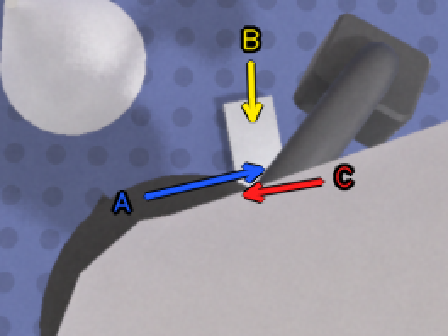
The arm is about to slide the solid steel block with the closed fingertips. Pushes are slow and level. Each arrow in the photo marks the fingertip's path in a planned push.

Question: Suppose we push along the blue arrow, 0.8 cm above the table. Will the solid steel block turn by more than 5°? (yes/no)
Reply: yes

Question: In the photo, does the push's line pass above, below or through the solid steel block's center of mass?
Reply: Below it

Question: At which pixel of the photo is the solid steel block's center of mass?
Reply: (254, 146)

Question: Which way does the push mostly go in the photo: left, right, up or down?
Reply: right

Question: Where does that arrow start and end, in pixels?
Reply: From (146, 196) to (260, 169)
